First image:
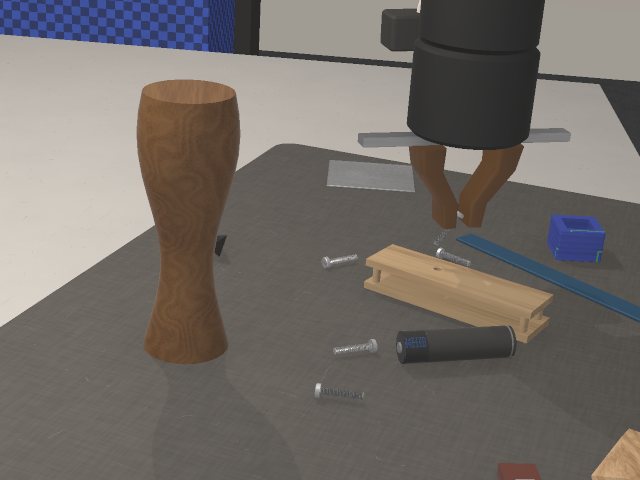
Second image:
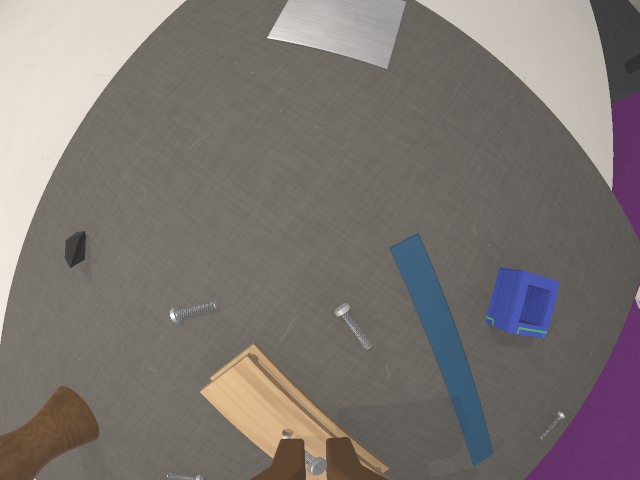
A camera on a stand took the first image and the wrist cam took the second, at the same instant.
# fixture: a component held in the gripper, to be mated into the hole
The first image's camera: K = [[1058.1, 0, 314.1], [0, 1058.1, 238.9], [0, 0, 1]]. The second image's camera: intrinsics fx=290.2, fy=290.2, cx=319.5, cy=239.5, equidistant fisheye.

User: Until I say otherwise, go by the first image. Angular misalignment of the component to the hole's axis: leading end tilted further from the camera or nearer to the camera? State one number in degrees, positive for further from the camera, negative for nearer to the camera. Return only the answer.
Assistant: -18.7
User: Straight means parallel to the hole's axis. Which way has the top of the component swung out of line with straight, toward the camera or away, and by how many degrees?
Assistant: Away from the camera, 18.7°
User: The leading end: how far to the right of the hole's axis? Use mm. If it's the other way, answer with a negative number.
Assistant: -3.0
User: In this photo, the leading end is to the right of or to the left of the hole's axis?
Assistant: Left
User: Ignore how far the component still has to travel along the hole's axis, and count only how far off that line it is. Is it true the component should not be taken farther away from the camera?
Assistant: Yes
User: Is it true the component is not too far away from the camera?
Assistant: No
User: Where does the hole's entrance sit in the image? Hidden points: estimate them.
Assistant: (438,268)
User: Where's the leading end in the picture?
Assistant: (436,244)
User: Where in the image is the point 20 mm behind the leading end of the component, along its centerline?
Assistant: (454,218)
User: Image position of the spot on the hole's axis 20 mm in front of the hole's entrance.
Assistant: (441,239)
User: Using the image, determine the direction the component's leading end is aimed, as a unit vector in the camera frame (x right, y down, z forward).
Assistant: [-0.58, 0.81, 0.12]
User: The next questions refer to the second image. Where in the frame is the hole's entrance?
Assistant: (288,433)
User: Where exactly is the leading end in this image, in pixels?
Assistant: (285,438)
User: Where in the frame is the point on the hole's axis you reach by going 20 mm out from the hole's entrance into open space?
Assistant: (285,460)
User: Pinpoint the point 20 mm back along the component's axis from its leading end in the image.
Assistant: (312,461)
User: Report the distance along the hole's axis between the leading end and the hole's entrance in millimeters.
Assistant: 13.4 mm
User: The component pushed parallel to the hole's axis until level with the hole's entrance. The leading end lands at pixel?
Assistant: (287,421)
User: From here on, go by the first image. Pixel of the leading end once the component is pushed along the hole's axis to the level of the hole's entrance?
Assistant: (433,263)
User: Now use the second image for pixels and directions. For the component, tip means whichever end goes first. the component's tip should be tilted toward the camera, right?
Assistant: yes
